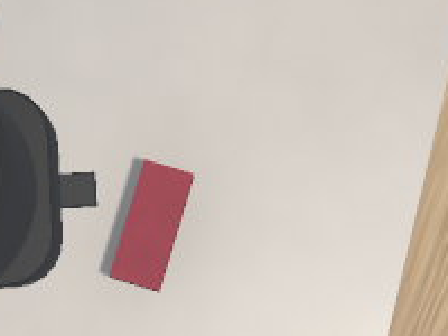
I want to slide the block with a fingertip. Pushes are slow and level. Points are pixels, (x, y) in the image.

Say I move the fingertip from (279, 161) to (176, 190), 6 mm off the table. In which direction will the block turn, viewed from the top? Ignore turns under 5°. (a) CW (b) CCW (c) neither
b
